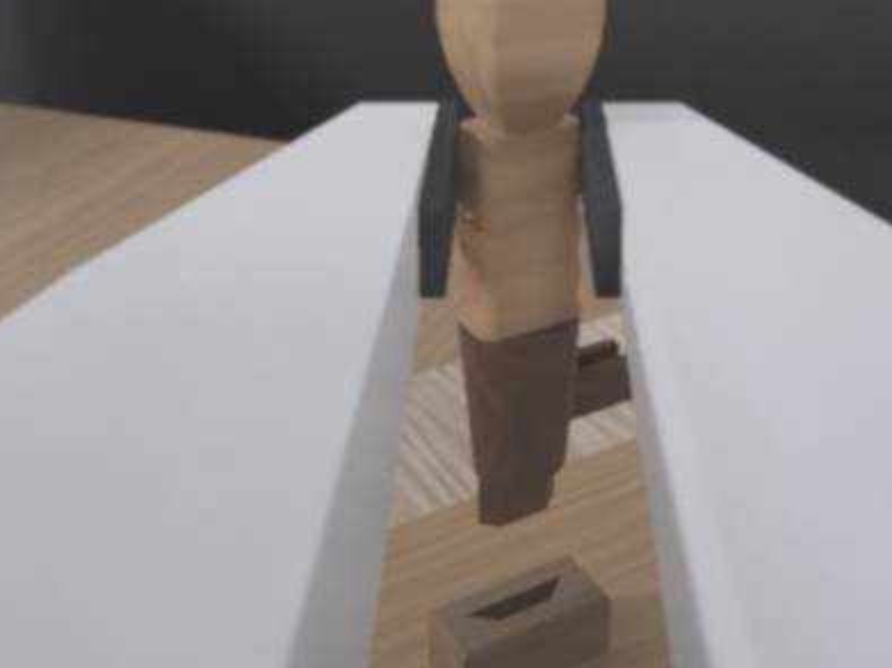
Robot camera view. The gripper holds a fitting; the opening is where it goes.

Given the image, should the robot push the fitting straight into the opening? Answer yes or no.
Yes. It's lined up and straight, so slide it straight in.
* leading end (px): (520,514)
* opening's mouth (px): (519,602)
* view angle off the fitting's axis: 53.8°
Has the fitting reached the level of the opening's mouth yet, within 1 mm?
no
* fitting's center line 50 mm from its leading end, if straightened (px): (520,109)
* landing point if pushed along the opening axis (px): (520,601)
